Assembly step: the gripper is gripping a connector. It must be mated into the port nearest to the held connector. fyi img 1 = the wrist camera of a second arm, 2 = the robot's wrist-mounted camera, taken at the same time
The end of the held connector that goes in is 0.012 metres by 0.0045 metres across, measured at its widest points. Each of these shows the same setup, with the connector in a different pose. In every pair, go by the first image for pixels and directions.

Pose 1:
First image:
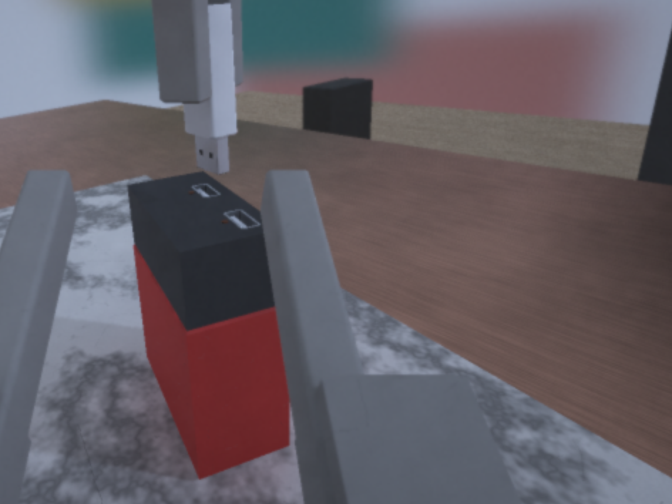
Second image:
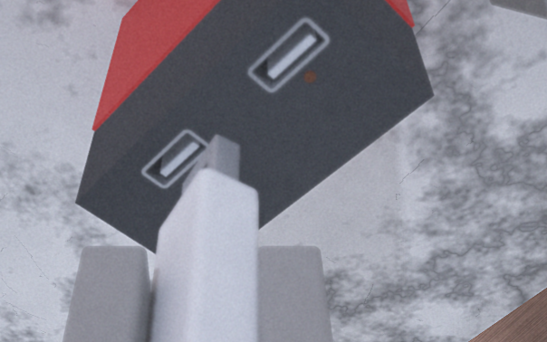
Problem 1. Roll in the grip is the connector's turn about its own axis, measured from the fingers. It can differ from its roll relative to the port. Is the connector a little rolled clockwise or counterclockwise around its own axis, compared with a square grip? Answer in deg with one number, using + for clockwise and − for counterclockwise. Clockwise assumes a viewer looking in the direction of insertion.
29
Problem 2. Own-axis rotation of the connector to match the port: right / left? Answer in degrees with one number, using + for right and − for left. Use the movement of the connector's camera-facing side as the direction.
-13
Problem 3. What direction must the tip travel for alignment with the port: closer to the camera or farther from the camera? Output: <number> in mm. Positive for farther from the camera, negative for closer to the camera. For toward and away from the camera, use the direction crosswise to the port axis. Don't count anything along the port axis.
9
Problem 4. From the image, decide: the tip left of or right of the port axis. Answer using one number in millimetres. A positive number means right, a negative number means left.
3
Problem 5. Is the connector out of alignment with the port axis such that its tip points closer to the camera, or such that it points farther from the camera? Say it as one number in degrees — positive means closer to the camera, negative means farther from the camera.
0

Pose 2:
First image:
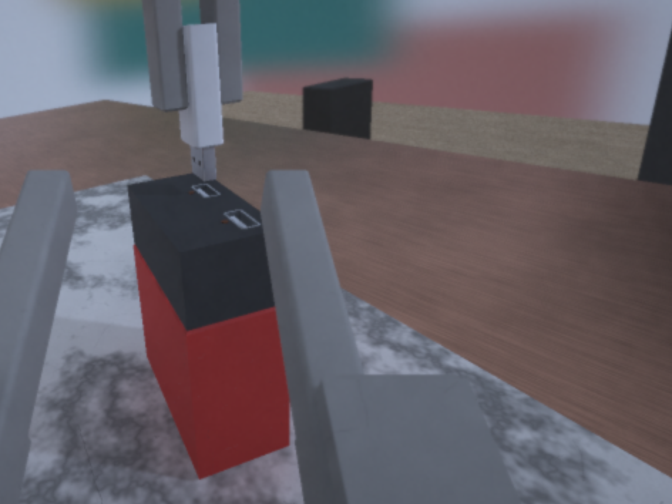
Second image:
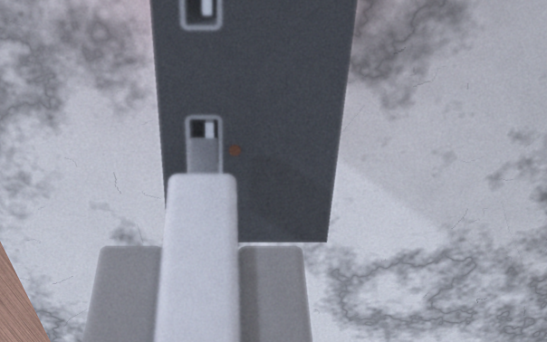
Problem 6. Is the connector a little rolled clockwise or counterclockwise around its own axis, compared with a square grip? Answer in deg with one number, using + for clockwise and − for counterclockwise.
0
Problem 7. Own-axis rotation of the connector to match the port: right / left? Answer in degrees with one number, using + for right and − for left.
0
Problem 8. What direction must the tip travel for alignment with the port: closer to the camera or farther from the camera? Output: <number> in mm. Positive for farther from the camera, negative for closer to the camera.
0
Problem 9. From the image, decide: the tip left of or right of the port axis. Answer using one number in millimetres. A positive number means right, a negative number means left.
0
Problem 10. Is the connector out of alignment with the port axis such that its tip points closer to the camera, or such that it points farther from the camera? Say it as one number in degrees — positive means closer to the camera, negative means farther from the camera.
0

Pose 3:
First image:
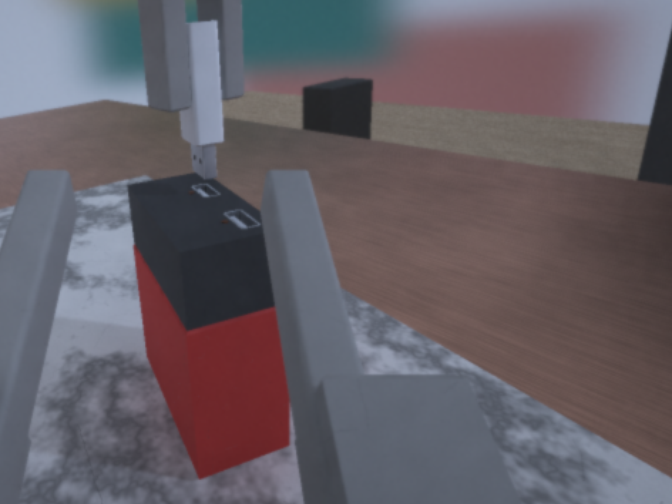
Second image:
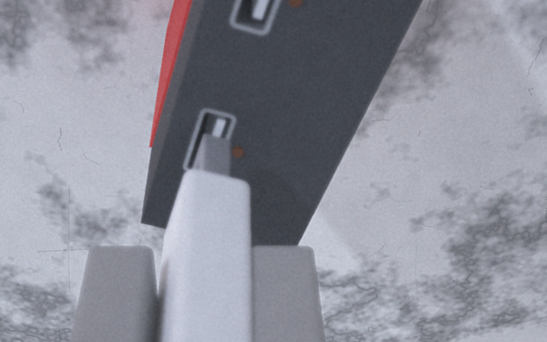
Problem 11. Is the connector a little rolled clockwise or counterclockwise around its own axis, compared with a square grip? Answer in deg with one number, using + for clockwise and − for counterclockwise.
17
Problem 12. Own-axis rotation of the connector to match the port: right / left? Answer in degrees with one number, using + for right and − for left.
0
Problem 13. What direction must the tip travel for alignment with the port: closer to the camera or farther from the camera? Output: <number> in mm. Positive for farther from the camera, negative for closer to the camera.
0
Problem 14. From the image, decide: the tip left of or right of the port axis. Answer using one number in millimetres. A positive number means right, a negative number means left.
0
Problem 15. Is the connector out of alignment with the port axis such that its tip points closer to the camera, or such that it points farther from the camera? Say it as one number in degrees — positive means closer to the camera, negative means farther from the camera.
0
